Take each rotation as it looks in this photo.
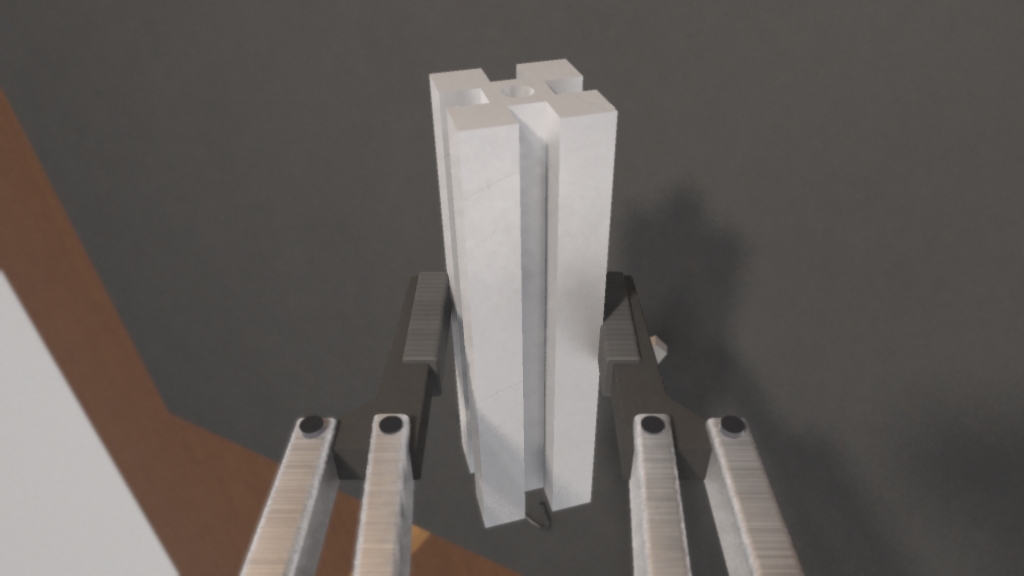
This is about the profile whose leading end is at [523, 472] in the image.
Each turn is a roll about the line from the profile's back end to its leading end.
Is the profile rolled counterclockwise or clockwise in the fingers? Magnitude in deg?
16° counterclockwise
